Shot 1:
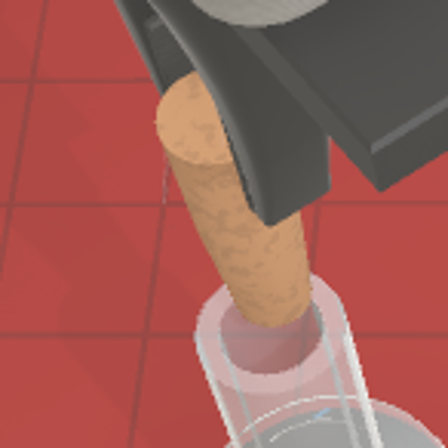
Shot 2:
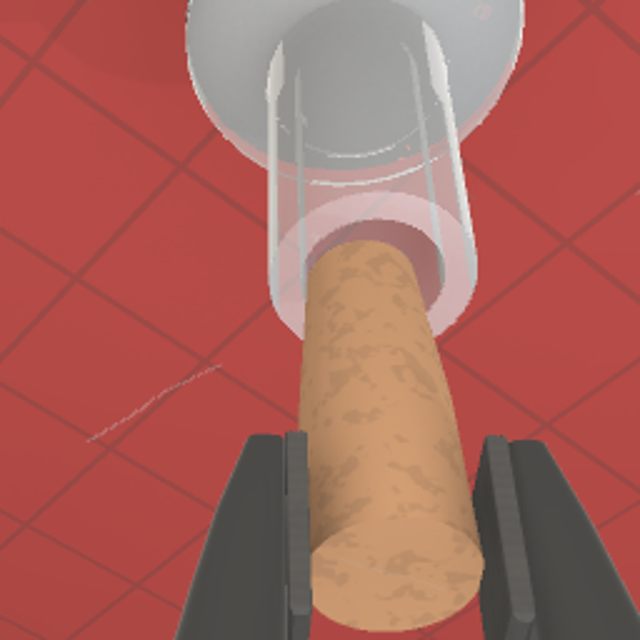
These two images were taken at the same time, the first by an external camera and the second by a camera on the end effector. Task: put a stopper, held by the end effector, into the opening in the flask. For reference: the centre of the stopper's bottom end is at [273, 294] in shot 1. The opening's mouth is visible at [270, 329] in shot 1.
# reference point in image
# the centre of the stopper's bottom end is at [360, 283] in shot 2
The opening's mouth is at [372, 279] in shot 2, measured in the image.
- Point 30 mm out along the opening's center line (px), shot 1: [219, 174]
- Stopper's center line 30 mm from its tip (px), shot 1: [223, 140]
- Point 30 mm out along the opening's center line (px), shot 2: [392, 514]
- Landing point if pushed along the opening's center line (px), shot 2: [358, 258]
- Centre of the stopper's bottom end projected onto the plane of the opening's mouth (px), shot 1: [279, 312]
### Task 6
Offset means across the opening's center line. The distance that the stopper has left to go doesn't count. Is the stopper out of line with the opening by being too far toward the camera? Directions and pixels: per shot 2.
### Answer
Yes
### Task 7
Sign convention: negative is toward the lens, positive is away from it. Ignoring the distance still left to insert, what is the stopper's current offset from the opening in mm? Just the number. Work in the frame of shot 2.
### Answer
-3
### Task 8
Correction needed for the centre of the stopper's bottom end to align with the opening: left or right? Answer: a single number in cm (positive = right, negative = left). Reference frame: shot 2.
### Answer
0.1
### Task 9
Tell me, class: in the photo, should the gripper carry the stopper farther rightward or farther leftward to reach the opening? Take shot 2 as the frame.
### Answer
It should carry it farther rightward.
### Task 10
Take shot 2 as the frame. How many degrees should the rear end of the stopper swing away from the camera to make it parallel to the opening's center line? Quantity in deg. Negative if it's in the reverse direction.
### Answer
-1
